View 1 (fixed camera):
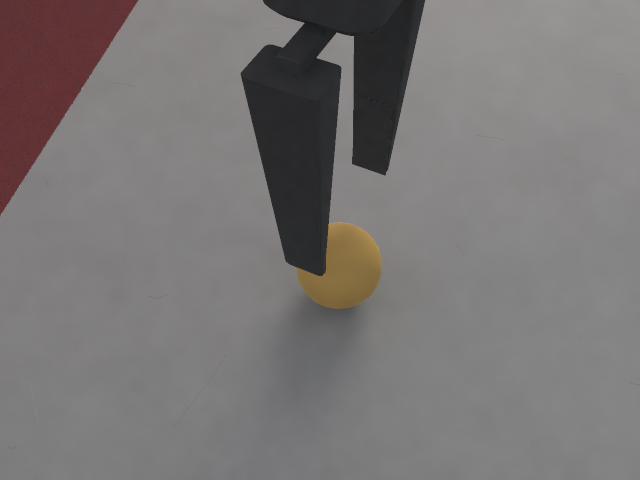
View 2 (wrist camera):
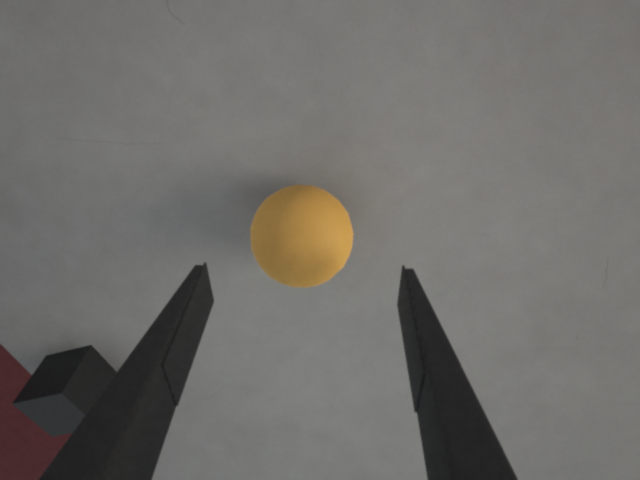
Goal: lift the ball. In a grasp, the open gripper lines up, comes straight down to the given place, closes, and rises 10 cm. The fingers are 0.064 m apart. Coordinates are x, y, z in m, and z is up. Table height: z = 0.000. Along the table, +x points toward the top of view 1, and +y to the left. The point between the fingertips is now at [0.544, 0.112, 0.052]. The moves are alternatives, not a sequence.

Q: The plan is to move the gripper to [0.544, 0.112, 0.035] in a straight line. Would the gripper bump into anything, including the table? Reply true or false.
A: false

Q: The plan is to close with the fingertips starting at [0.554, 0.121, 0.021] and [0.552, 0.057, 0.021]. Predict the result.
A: A finger hits the ball on the way in.

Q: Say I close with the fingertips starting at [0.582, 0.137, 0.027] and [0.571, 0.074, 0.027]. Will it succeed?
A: No.

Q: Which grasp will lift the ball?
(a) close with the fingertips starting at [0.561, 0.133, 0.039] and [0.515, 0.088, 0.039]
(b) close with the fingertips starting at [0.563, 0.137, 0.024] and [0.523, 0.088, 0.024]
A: (b)
